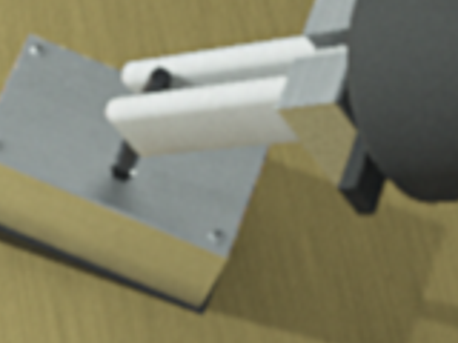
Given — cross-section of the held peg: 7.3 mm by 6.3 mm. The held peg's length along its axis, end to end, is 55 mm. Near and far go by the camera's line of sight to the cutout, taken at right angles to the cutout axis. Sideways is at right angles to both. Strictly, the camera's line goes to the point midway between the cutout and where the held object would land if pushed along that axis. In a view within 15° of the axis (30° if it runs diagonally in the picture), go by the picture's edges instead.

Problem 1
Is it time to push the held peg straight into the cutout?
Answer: Yes. It's lined up and straight, so push it straight in.
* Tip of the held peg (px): (125, 162)
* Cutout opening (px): (122, 171)
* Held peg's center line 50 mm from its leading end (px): (158, 82)
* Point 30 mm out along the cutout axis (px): (140, 125)
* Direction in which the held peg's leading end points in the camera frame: [-0.09, 0.47, 0.88]
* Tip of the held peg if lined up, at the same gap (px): (125, 163)
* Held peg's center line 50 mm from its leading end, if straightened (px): (157, 83)
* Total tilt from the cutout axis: 0°
